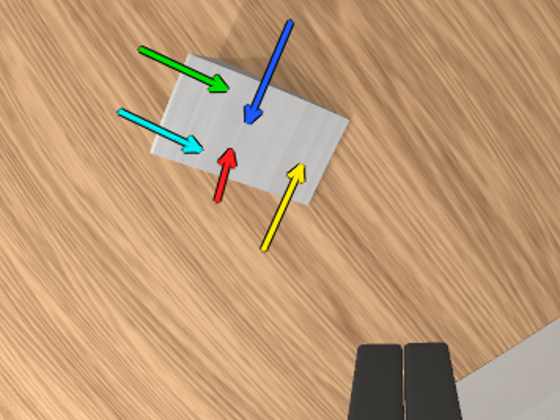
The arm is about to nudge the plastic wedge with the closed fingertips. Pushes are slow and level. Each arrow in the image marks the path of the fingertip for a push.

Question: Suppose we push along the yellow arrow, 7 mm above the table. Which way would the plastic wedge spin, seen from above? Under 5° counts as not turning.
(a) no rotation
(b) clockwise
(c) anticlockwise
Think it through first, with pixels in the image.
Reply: The push goes from [263, 248] to [300, 166].
In the image, it goes mostly up.
The center of mass is at [235, 123]. Projected to the push's height, it's at [240, 122].
The push's line passes right of the center of mass.
Pushing up, right of the center of mass, turns it counterclockwise.
Answer: c
